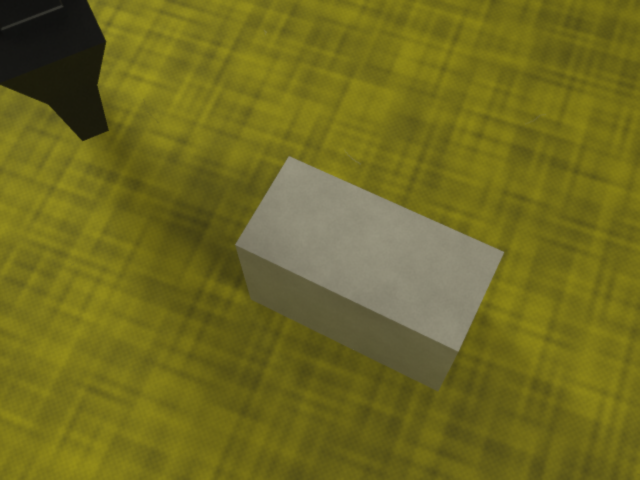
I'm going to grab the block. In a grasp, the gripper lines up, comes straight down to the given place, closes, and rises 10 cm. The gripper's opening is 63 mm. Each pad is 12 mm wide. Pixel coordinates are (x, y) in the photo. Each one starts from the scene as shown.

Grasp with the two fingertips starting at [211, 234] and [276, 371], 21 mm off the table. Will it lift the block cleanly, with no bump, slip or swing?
No.

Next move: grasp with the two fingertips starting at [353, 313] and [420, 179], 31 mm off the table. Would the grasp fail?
Yes.

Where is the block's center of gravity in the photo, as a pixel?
[366, 277]
